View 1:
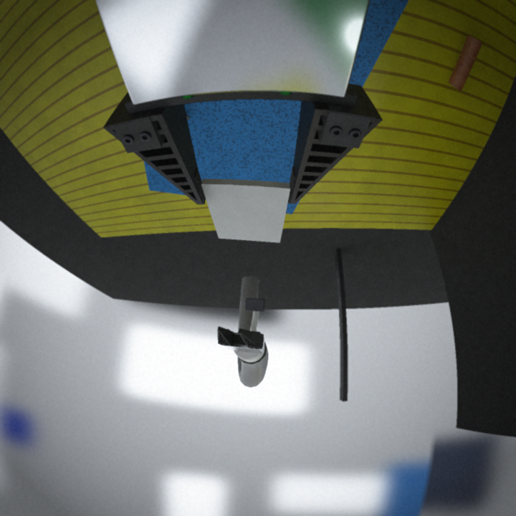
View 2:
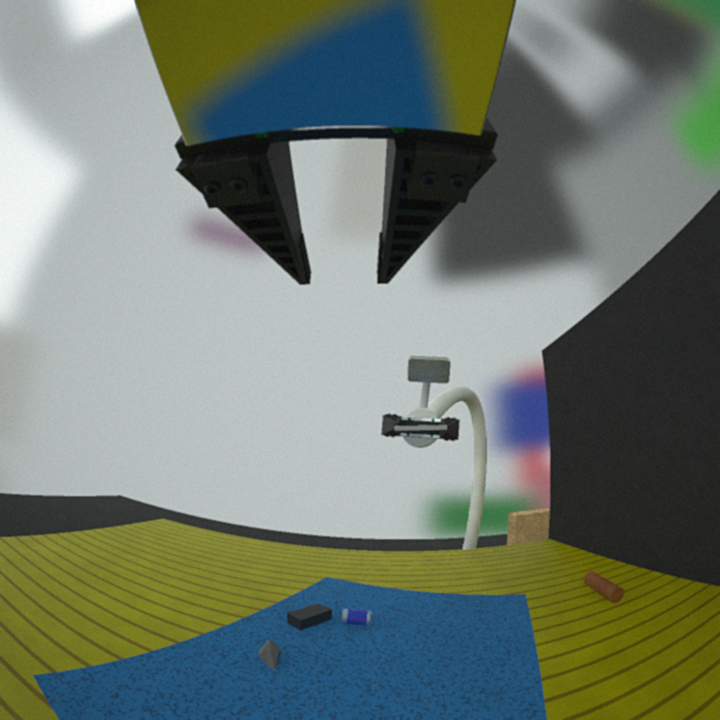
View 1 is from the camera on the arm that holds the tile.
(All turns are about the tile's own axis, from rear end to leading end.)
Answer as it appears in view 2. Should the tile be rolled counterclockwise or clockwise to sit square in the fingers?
clockwise
